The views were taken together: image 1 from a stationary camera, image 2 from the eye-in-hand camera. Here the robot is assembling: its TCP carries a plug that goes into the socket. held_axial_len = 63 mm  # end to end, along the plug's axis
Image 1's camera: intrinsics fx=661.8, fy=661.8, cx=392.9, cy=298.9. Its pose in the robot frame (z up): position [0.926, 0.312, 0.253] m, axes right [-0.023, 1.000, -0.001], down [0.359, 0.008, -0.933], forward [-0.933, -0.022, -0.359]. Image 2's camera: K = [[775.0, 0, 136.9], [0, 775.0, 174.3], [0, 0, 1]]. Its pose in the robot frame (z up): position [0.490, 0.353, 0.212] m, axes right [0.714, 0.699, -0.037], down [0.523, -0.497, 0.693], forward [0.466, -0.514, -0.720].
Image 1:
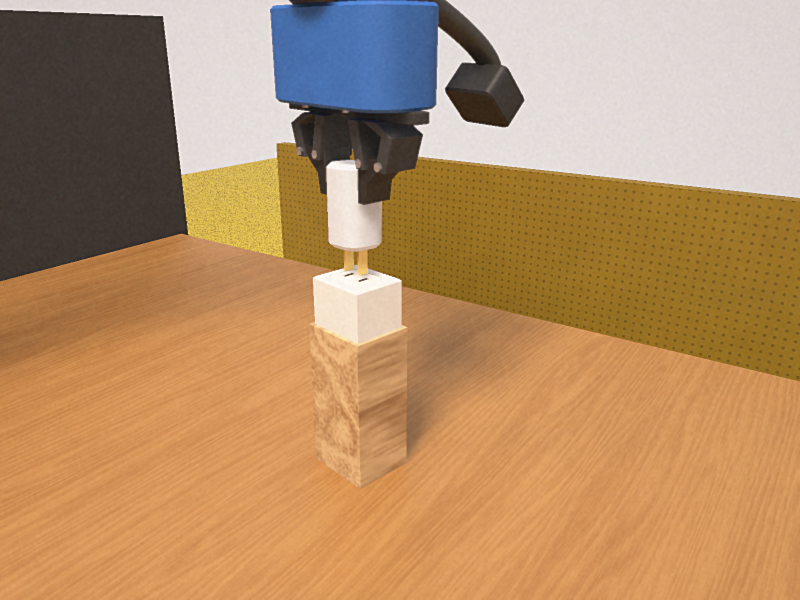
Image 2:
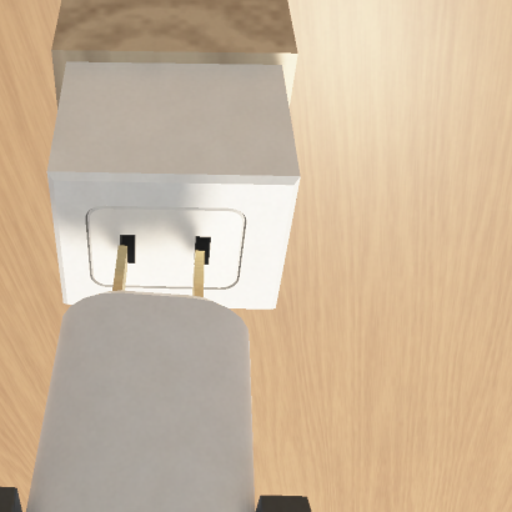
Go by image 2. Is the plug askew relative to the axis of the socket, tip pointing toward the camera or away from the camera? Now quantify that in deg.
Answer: 2 degrees away
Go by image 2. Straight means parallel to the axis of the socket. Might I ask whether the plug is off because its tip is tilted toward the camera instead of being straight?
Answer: No
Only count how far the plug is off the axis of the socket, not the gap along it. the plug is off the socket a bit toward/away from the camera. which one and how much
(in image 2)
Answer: toward, 1 mm
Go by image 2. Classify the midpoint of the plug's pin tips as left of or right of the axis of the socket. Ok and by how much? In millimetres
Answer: 1 mm left
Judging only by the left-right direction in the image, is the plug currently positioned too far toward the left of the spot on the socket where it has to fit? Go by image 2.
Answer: Yes
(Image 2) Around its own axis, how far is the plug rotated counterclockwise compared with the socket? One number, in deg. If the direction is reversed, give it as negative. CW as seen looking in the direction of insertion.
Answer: -1
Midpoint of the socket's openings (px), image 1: (355, 277)
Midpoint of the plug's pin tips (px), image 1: (355, 272)
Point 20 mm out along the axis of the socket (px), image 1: (355, 244)
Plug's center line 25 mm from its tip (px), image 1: (354, 230)
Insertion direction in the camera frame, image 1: [0.00, 0.93, 0.36]
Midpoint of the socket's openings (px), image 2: (165, 250)
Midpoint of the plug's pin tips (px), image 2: (160, 259)
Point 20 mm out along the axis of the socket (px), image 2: (163, 350)
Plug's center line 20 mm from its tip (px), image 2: (153, 359)
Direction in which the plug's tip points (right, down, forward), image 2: [0.08, -0.66, 0.74]
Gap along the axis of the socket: 3 mm
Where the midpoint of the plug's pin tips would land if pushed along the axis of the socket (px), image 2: (161, 247)
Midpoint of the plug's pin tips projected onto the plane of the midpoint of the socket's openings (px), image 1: (355, 276)
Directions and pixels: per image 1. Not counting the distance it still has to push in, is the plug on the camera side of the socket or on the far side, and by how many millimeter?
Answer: On the far side, 1 mm.
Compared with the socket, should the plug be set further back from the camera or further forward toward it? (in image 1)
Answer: Further forward
